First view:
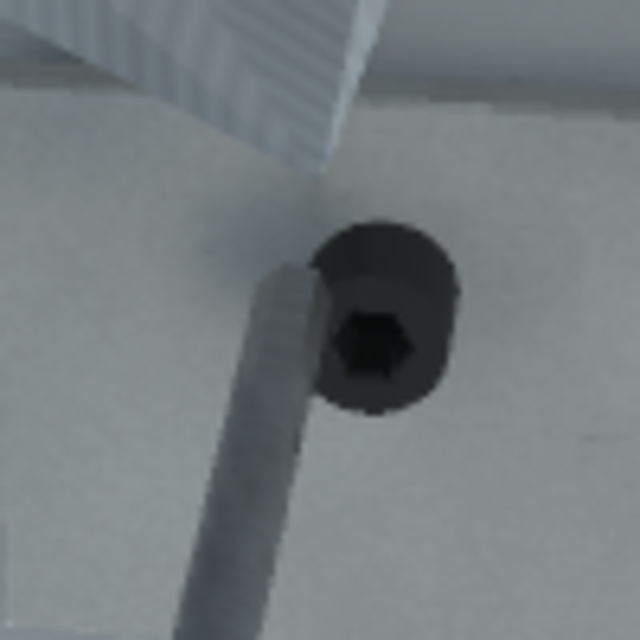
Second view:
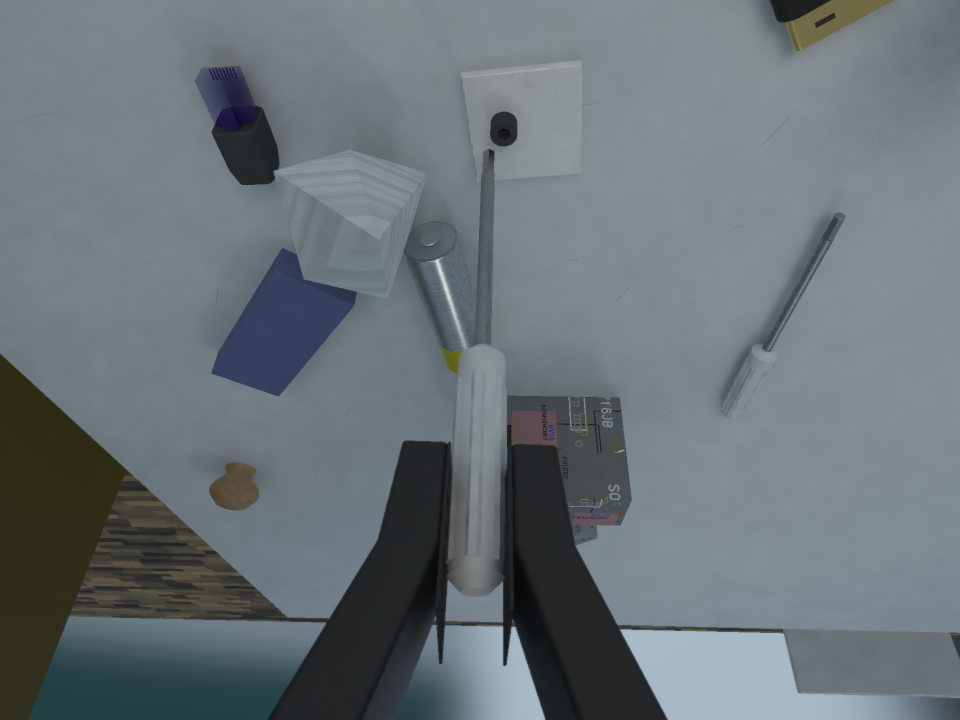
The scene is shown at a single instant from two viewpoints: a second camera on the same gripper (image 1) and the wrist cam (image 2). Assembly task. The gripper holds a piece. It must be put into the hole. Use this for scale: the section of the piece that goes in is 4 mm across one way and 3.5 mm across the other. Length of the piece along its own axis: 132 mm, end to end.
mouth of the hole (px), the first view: (370, 346)
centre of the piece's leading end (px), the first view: (294, 292)
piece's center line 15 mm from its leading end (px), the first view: (258, 449)
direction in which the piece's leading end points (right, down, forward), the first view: [0.19, -0.68, 0.71]
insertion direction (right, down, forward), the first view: [0.19, -0.67, 0.71]
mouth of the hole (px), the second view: (503, 134)
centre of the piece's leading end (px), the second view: (488, 153)
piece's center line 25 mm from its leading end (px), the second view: (487, 208)
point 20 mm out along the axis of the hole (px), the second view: (503, 176)
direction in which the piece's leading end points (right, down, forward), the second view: [0.03, -0.81, 0.59]
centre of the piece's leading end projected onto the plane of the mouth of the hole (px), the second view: (489, 146)
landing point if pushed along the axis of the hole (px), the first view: (302, 258)

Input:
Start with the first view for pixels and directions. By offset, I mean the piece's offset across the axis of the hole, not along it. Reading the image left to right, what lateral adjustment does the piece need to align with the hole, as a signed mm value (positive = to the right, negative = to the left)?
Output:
+4 mm

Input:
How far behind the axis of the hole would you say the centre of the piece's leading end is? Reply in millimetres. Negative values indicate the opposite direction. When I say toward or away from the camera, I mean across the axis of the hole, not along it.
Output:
-4

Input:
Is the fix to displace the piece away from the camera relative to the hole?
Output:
Yes

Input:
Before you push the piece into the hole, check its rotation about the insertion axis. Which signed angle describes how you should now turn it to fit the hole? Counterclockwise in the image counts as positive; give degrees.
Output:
+8.0°

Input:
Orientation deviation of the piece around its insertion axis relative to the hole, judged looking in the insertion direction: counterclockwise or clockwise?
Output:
clockwise

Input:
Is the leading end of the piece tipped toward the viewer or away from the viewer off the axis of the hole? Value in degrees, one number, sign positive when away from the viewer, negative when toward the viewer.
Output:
-0.2

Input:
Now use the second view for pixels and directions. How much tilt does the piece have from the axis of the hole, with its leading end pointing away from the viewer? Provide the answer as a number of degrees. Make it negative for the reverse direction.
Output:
-0.1

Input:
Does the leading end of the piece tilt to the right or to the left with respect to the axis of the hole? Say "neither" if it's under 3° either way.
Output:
neither

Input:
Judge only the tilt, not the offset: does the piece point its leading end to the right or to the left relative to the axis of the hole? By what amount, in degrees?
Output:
0.2° left
